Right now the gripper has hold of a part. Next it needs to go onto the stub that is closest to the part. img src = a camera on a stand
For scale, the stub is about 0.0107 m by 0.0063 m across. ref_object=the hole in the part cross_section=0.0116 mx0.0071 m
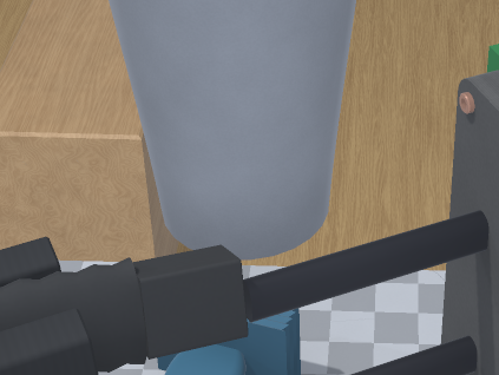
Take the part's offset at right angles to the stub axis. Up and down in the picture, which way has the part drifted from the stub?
Up
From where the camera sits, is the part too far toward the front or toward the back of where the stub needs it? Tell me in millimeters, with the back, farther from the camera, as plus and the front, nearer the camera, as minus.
-3 mm
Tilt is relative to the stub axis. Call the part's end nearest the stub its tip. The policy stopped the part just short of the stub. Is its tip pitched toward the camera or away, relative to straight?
Its tip is pitched away from the camera.
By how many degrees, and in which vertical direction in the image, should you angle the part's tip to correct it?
4° up
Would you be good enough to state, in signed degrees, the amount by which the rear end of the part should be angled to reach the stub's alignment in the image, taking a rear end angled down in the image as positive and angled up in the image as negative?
+4°
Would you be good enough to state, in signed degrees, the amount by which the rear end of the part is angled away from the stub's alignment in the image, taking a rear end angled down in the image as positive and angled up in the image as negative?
-4°
